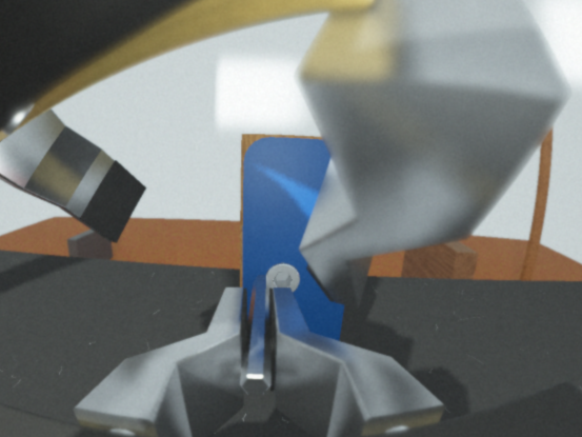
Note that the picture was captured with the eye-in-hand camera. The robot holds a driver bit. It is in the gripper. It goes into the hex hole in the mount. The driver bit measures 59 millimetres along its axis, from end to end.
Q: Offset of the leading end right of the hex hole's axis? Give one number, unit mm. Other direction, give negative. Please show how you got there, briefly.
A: Leading end at (262, 281), hex hole at (282, 280)
Gap along the axis ≈ 1.3 mm
Pushed straight in, it lands at (262, 280)
Its miss has a component of 20.6 px left
Scale that way ≈ 2.6 px/mm
Offset = 20.6 / 2.6 = 7.9 mm
Answer: -7.9
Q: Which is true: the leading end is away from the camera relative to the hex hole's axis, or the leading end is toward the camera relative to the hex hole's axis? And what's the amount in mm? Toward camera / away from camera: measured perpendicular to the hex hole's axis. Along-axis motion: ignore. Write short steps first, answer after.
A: Leading end at (262, 281), hex hole at (282, 280)
Gap along the axis ≈ 1.3 mm
Pushed straight in, it lands at (262, 280)
Its miss has a component of 1.8 px toward the camera
Scale that way ≈ 2.39 px/mm
Offset = 1.8 / 2.39 = 0.8 mm
Answer: 0.8 mm toward
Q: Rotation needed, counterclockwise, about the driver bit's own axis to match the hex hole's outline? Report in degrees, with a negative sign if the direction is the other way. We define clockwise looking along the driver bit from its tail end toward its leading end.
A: -1
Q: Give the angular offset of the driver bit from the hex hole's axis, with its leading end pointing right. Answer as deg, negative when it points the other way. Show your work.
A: Leading end at (262, 281)
50 mm back along its center line: (256, 361)
If it were straight, that would be at (261, 362)
The difference has a component of 4.5 px left
At about 4.2 px/mm, that's 4.5 / 4.2 = 1.1 mm
Its tail end leans asin(1.1 / 50) = 1° that way, so its leading end points right
Answer: +1
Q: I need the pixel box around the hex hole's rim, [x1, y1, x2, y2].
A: [273, 273, 291, 288]
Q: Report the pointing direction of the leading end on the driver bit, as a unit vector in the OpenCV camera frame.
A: [0.01, -0.29, 0.96]
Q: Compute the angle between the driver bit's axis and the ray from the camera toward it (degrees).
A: 23
